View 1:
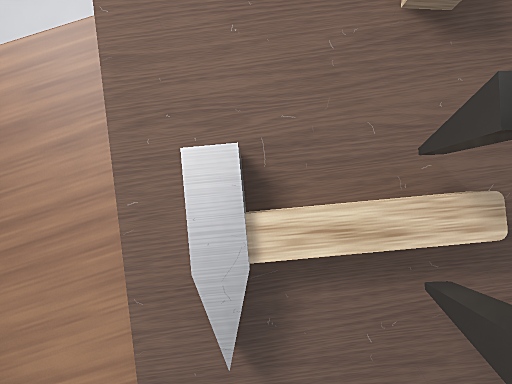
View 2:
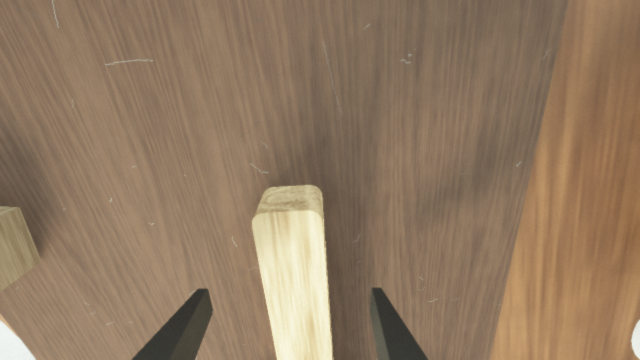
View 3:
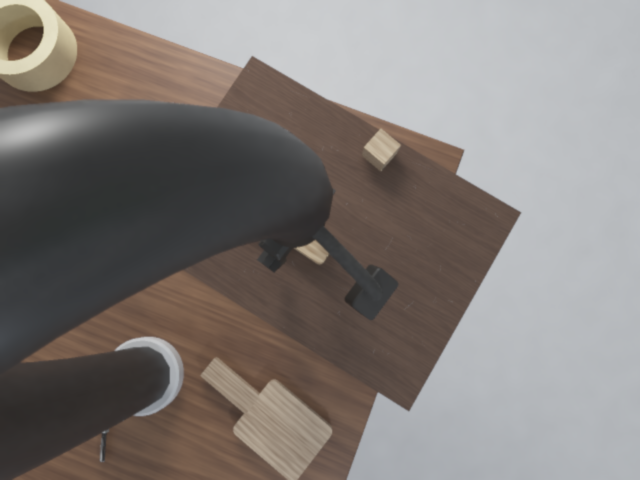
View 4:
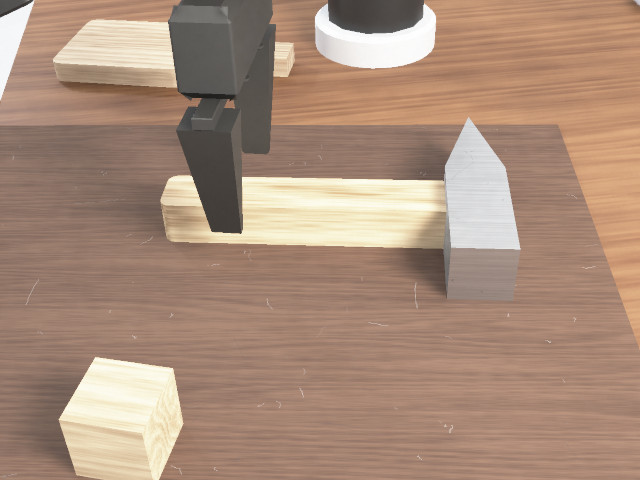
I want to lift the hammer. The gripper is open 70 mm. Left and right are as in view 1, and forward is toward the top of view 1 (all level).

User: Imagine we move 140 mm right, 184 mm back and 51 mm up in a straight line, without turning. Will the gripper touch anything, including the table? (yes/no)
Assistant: no
